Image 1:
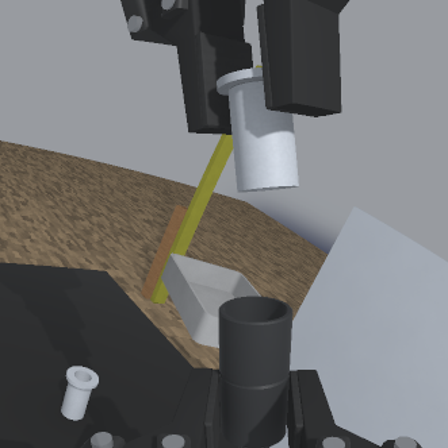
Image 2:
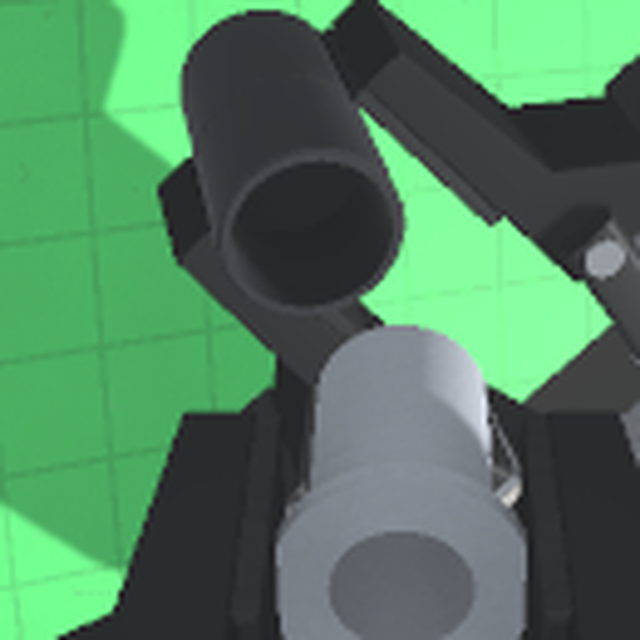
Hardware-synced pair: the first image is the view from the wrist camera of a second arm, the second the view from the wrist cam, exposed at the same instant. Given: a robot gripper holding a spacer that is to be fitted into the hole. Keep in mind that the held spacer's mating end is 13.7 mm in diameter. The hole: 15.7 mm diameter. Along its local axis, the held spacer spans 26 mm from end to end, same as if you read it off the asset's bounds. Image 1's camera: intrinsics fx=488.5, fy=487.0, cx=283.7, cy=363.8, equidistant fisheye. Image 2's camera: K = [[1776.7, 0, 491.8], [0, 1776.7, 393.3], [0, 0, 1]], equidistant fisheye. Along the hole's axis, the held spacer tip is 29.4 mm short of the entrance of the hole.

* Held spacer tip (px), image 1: [268, 188]
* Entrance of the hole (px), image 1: [255, 308]
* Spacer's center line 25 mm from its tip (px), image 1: [258, 82]
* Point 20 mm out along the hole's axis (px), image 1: [257, 228]
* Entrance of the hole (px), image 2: [312, 235]
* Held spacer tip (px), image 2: [401, 398]
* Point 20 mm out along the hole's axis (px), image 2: [352, 346]
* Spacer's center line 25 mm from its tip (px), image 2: [401, 584]
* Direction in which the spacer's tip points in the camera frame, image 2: [-0.04, -0.51, 0.86]
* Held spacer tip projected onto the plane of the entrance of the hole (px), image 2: [336, 228]
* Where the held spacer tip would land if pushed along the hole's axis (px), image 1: [264, 310]
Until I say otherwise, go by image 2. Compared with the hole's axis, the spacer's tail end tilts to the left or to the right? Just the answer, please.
Left
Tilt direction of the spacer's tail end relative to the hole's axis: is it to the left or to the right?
Left
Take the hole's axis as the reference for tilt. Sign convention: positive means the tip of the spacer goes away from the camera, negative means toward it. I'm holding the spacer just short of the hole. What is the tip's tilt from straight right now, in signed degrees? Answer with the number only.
6.7
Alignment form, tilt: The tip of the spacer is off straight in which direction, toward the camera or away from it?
The tip is off straight by 6.7° away from the camera.
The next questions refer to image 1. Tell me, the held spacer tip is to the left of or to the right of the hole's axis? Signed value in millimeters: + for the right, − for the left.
2.1
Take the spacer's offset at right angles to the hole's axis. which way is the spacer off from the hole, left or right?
right
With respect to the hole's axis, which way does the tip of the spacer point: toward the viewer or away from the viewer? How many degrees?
Toward, 10.6°
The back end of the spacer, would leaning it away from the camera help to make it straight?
No
